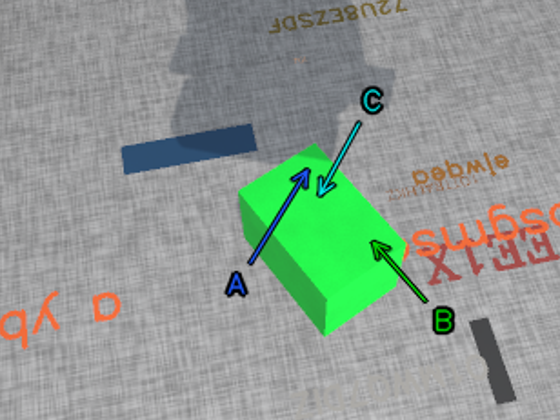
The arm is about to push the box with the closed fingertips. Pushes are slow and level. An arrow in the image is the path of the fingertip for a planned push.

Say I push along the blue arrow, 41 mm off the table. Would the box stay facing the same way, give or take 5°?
No.
